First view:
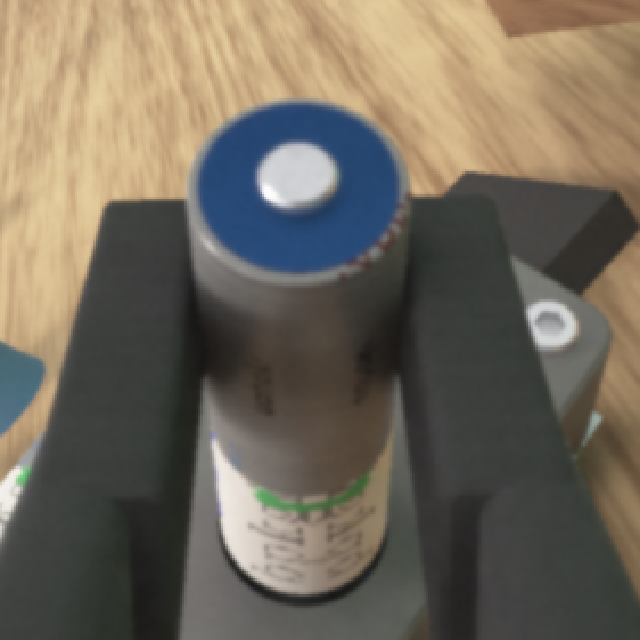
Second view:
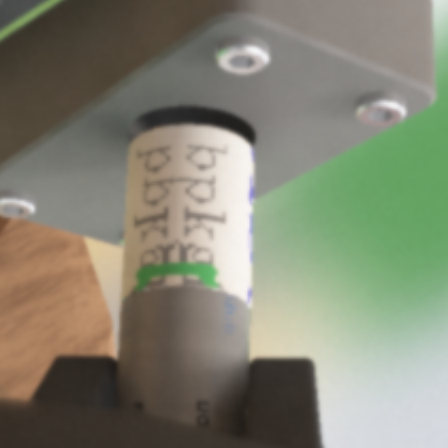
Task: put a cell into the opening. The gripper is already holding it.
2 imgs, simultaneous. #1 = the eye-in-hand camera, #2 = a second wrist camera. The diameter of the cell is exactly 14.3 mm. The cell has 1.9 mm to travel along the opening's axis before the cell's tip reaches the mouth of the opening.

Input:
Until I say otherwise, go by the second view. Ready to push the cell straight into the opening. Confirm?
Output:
Yes. It's lined up and straight, so push it straight in.
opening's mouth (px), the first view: (303, 520)
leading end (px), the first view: (303, 513)
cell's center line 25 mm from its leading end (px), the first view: (301, 374)
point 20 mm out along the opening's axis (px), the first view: (302, 415)
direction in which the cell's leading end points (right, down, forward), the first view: [0.02, 0.66, 0.75]
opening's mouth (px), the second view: (191, 136)
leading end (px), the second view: (191, 150)
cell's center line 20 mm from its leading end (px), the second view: (185, 313)
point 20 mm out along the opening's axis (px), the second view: (185, 297)
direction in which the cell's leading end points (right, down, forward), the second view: [0.01, -0.91, 0.41]
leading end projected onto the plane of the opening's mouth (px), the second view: (191, 135)
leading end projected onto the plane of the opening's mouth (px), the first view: (303, 522)
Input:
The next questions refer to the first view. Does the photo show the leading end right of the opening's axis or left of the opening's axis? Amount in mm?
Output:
0 mm
